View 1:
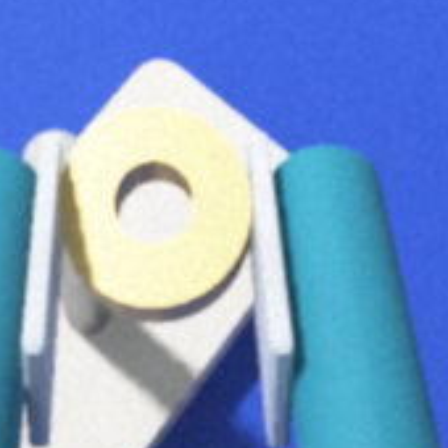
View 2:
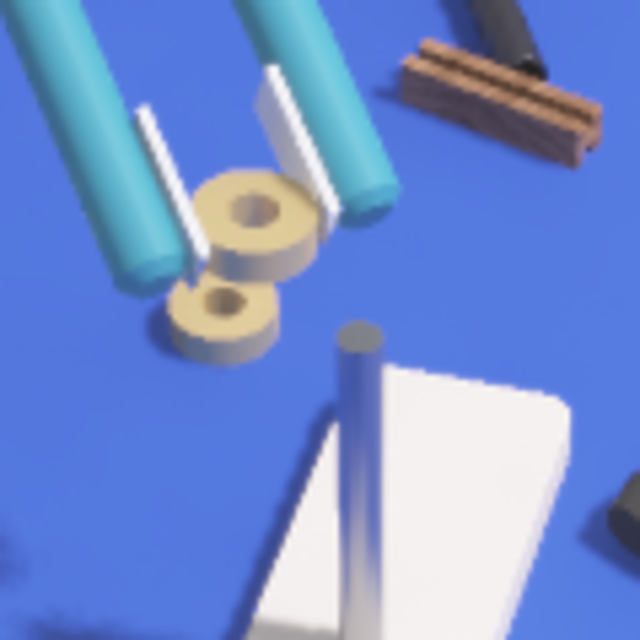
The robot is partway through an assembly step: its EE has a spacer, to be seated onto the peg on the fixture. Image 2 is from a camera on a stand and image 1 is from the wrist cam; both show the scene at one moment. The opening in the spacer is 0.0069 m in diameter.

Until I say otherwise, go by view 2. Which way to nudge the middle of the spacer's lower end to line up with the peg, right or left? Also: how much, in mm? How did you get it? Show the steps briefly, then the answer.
Lower end at (252, 245), peg at (359, 337)
Gap along the axis ≈ 12.0 mm
Pushed straight on, it lands at (255, 316)
Its miss has a component of 104.0 px left
Scale that way ≈ 7.81 px/mm
Offset = 104.0 / 7.81 = 13.3 mm
Final answer: 13.3 mm right
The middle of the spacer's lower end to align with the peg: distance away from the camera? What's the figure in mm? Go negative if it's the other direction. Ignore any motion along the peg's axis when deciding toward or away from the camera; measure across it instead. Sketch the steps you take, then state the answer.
View 2: lower end at (252, 245), peg at (359, 337)
View 1: lower end at (157, 221), peg at (54, 161)
Let g be the gap along the axis, d the offset away from view 2's camera, and s the offset to the right in view 2
s ≈ -13.3 mm
In view 2 it looks 11.7 mm out along the axis: 0.74 g + 0.67 d + 0.01 s = 11.7
In view 1 it looks -7.1 mm out along the axis: 0.33 g - 0.73 d + 0.59 s = -7.1
Solving: g = 12.0 mm, d = 4.4 mm
Final answer: -4.4
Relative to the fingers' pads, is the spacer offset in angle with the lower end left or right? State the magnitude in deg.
Unclear from this view: probably between 25° left and 4° right. I'd look again from closer, or from another side.
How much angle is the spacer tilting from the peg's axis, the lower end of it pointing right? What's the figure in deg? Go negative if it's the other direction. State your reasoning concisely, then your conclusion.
Lower end at (252, 245)
10 mm back along its center line: (254, 183)
If it were straight, that would be at (251, 184)
The difference has a component of 3.2 px right
At about 7.99 px/mm, that's 3.2 / 7.99 = 0.4 mm
Its tail end leans asin(0.4 / 10) = 2° that way, so its lower end points left
Final answer: -2
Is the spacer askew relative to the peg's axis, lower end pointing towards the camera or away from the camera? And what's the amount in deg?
1° towards
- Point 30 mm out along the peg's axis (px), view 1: (25, 35)
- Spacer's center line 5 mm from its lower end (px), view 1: (154, 203)
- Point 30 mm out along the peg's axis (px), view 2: (357, 155)
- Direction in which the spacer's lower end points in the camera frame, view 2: [0.02, 0.76, 0.65]
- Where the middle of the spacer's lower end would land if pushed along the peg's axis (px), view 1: (160, 260)
